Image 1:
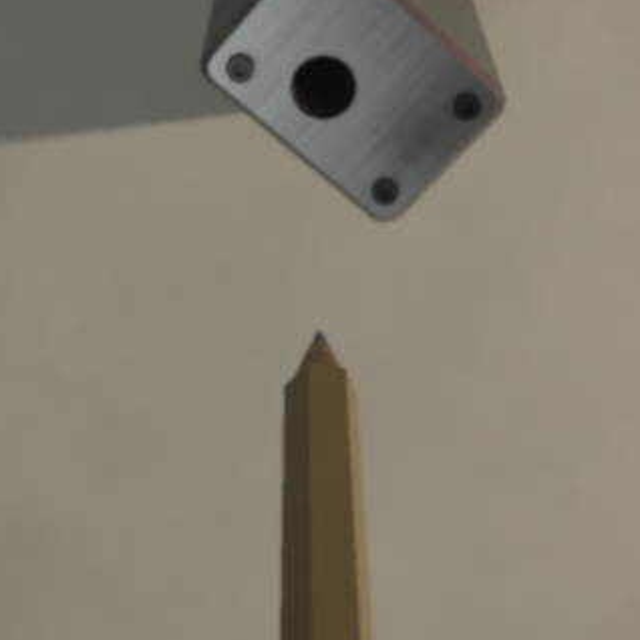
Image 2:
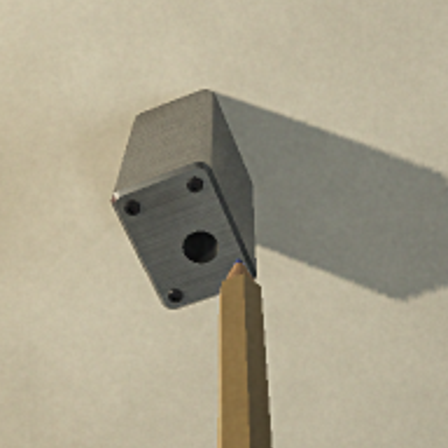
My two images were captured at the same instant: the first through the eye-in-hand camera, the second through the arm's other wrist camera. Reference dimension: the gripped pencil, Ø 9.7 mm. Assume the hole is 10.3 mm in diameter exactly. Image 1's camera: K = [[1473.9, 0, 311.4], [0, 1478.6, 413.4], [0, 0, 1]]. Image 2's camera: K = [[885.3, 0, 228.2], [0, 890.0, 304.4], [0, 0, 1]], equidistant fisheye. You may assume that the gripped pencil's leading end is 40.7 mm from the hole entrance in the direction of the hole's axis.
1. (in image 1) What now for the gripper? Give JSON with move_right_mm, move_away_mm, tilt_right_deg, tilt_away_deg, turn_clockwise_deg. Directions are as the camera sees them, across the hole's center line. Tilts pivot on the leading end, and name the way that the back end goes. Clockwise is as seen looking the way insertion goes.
{"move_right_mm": 1.2, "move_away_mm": -21.3, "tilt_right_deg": 0, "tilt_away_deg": -2, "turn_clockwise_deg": 0}
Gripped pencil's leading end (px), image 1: [319, 334]
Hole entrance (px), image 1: [323, 87]
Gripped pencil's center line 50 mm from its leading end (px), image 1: [324, 560]
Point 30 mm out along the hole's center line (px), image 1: [325, 159]
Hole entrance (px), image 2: [200, 247]
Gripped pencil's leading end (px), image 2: [238, 260]
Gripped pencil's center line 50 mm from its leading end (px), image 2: [242, 388]
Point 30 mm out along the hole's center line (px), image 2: [196, 304]
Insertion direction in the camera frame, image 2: [0.00, -0.53, 0.85]
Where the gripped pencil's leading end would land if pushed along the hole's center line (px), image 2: [238, 186]
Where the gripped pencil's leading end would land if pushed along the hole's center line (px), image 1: [318, 216]
